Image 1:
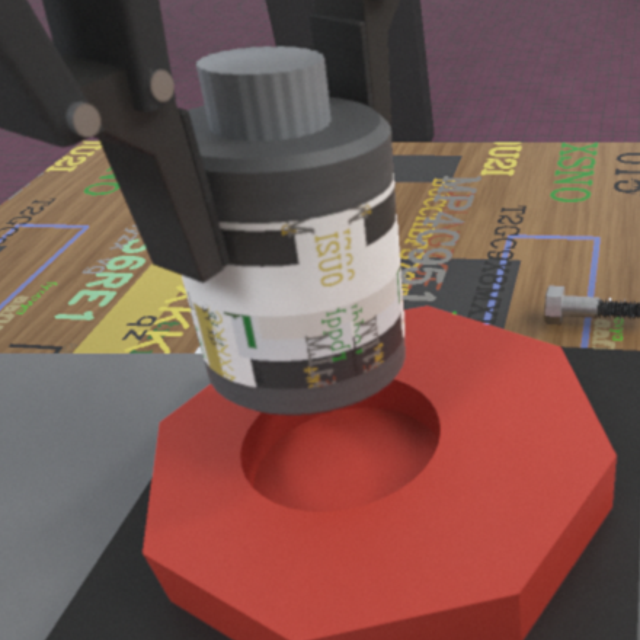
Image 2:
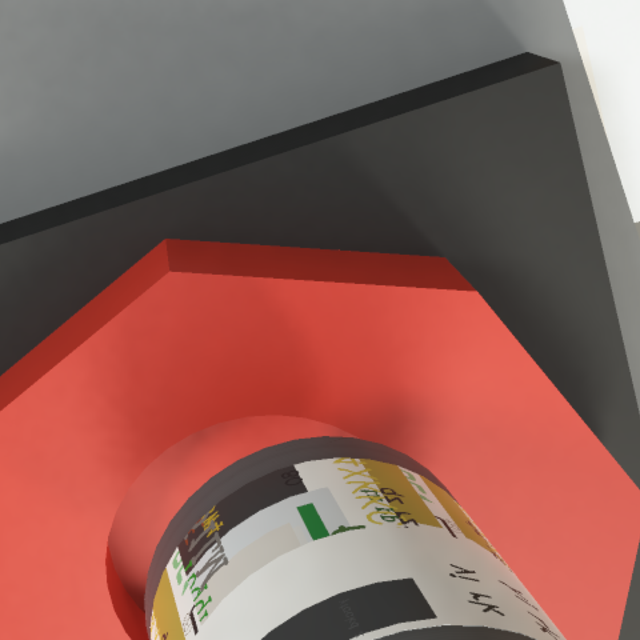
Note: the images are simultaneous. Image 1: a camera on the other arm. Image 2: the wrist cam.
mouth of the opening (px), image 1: [341, 436]
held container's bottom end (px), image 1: [309, 364]
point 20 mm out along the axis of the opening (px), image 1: [325, 377]
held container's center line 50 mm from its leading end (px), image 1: [277, 165]
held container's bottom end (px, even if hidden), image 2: [308, 582]
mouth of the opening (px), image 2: [266, 563]
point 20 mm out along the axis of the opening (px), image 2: [281, 634]
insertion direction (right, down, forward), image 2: [-0.03, -0.28, 0.96]
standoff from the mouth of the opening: 19.1 mm
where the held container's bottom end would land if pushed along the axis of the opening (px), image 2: [290, 518]
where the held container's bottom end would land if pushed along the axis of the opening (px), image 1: [324, 419]
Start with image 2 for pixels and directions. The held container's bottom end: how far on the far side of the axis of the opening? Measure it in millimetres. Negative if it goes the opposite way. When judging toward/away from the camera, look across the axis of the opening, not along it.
-7.1
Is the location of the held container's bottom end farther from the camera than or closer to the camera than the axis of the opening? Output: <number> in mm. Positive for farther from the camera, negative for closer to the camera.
-7.1
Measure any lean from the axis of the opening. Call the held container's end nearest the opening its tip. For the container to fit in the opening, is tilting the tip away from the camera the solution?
Yes
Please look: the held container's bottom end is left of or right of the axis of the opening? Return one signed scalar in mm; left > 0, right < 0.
-5.7
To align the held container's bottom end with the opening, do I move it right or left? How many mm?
left, 5.7 mm
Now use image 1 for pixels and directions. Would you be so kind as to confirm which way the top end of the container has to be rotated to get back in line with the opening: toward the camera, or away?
Toward
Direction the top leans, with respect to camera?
Away from the camera.
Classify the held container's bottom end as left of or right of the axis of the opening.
left
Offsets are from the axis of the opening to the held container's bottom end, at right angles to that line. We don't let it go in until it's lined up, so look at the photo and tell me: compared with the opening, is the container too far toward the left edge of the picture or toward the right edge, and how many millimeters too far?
Toward the left edge, 3.0 mm
